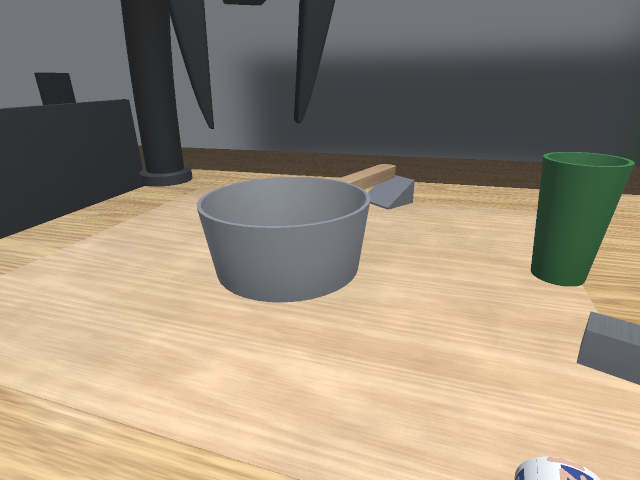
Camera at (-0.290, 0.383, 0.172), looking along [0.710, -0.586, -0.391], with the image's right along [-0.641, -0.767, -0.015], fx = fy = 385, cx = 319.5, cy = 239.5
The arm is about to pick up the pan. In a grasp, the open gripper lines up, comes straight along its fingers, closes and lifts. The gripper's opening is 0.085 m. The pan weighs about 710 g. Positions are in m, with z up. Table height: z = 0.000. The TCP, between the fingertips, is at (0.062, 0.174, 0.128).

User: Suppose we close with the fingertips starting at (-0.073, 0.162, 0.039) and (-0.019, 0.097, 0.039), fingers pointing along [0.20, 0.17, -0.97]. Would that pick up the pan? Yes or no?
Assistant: No
